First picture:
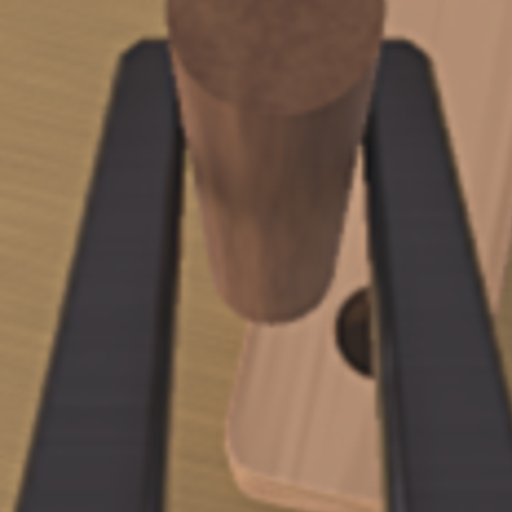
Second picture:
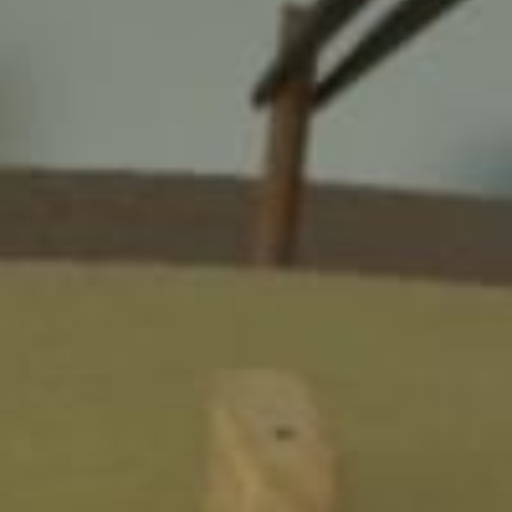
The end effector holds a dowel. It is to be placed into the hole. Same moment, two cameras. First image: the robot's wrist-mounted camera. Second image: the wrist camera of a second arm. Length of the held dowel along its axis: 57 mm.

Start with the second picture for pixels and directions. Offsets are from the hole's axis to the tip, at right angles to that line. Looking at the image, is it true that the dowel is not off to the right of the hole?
Yes
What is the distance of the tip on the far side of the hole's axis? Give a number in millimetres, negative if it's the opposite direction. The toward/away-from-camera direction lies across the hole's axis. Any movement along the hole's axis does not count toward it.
-5.5
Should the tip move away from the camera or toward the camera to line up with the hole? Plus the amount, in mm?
away, 5.5 mm
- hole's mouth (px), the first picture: [383, 330]
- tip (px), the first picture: [272, 262]
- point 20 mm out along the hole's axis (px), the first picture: [398, 296]
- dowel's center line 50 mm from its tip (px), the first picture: [275, 58]
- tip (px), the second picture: [273, 260]
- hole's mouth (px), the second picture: [292, 433]
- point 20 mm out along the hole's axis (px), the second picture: [302, 353]
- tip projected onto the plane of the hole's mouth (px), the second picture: [253, 438]
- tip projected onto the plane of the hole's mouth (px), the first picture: [272, 345]
